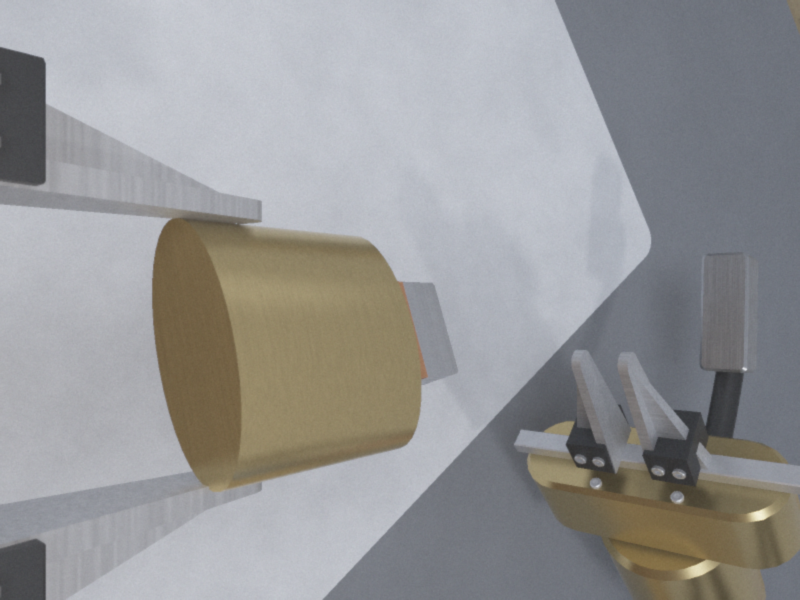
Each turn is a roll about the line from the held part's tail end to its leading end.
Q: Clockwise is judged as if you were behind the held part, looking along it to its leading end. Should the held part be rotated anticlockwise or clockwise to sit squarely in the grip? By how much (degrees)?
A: clockwise, 19°

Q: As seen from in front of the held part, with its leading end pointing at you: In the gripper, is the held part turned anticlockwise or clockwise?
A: clockwise
